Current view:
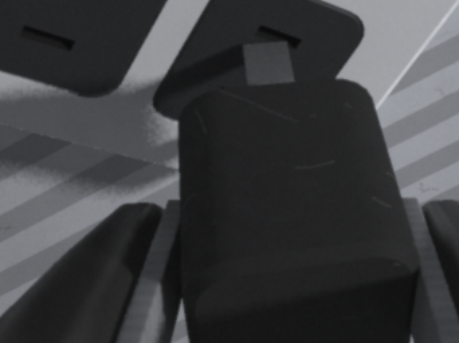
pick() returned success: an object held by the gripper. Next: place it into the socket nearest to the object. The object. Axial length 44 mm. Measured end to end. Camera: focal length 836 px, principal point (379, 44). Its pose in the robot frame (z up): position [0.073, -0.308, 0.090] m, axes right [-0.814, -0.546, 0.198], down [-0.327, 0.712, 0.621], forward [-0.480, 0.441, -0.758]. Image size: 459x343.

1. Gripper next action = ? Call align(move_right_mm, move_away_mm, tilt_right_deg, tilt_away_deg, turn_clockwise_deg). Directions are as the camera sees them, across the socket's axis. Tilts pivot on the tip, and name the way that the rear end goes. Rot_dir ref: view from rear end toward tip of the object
align(-0.9, -2.0, 0, 0, 29)

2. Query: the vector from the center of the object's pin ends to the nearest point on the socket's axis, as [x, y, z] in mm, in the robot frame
[1.9, -1.1, 0.0]

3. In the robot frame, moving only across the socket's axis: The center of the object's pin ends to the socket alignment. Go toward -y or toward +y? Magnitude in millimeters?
-y, 1 mm

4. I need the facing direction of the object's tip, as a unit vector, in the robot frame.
[0.00, 0.00, -1.00]

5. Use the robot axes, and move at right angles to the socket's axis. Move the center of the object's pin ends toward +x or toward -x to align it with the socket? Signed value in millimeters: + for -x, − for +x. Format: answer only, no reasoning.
-2

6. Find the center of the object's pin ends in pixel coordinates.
(266, 78)

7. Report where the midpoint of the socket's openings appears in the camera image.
(258, 68)

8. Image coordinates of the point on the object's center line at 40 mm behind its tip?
(301, 307)

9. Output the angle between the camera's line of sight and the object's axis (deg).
41°

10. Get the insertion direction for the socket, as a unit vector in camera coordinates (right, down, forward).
[-0.20, -0.62, 0.76]

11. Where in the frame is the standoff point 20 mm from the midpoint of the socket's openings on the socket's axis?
(271, 166)

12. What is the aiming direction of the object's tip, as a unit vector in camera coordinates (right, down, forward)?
[-0.20, -0.62, 0.76]

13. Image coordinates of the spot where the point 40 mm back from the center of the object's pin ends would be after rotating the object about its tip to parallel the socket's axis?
(299, 307)

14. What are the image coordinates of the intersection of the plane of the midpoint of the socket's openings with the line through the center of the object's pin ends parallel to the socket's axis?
(266, 77)
